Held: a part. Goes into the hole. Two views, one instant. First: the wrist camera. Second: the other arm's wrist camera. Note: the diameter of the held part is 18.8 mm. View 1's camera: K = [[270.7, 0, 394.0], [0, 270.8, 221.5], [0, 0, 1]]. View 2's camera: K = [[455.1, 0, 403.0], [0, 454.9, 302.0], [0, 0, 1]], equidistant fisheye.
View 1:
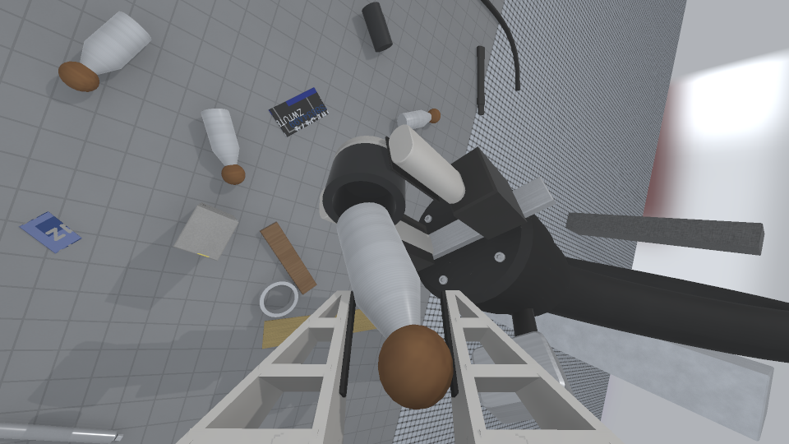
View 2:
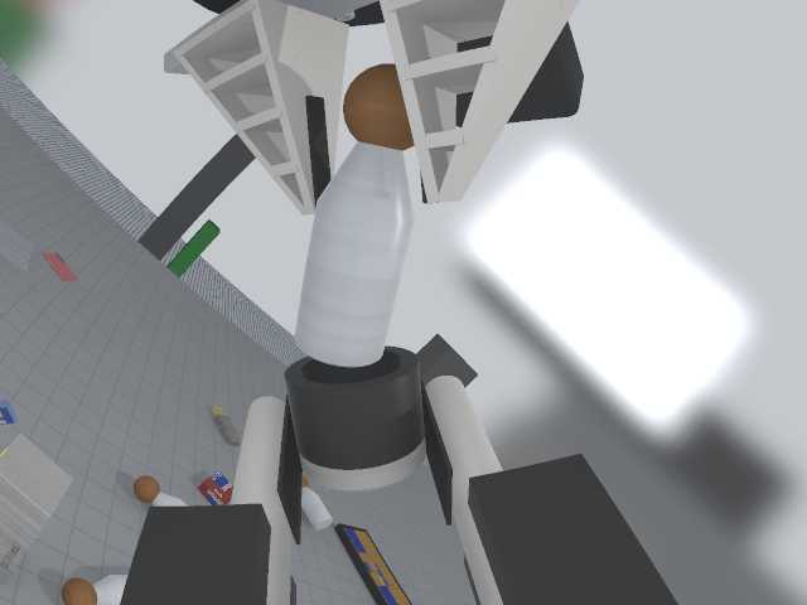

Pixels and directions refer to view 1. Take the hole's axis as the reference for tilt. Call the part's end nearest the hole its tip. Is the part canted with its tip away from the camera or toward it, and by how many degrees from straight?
Tip away from the camera, 7°
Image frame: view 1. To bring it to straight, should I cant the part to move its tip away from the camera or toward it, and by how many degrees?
Tip toward the camera, 7°
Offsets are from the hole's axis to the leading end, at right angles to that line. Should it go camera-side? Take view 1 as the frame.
Yes.
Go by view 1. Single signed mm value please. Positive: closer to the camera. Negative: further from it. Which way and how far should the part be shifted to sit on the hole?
3.0
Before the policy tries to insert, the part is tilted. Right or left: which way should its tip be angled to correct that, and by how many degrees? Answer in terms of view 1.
Right, 19 degrees
